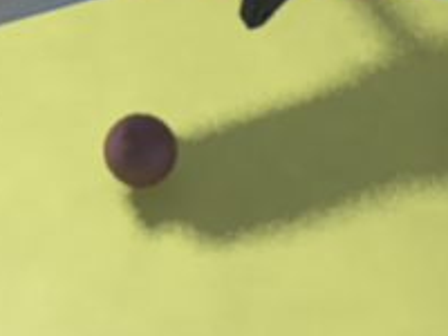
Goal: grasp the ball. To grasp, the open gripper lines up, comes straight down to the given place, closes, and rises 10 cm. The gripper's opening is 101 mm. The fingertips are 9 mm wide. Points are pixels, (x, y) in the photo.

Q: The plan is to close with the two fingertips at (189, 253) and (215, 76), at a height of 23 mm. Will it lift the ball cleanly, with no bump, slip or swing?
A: No
